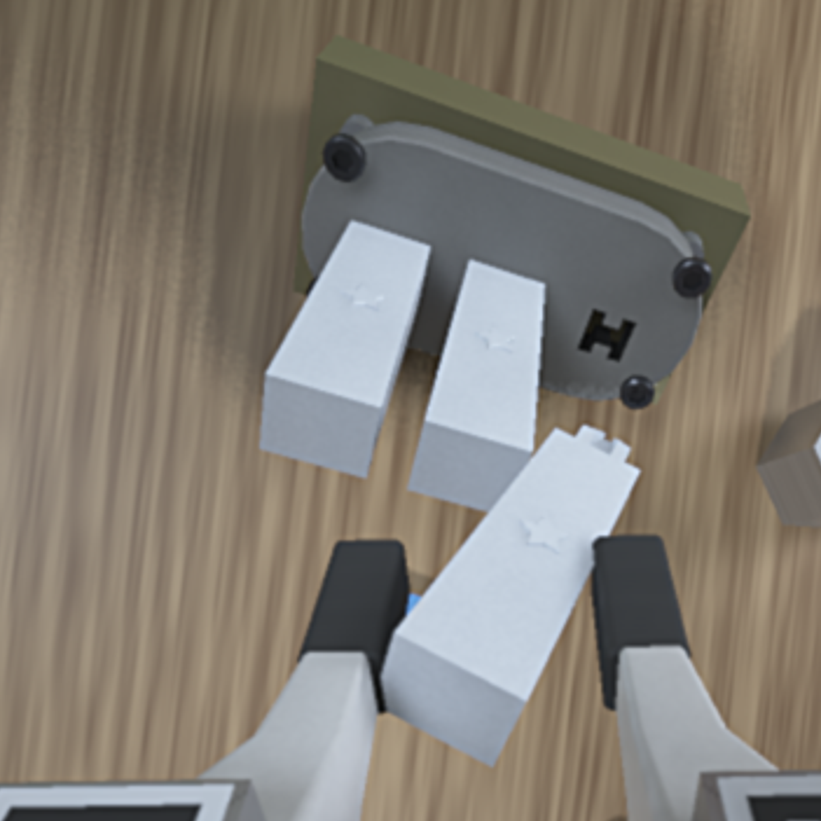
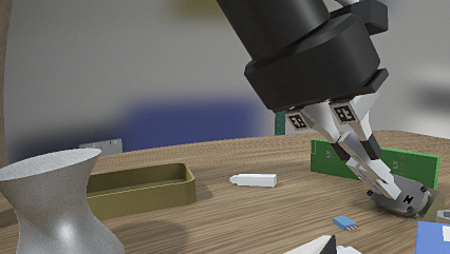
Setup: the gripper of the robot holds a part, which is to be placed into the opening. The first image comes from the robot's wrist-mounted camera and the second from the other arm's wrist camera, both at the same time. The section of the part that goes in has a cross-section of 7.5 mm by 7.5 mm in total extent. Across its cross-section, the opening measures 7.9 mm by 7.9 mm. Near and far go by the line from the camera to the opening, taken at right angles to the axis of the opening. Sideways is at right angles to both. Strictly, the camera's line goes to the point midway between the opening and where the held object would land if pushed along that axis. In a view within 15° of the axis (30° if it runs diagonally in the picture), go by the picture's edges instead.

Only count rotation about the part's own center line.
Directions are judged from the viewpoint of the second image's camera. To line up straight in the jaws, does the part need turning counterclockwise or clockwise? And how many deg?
counterclockwise, 20°
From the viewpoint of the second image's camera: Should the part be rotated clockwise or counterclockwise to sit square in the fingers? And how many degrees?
counterclockwise, 20°
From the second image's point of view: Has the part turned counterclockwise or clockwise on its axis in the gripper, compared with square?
clockwise
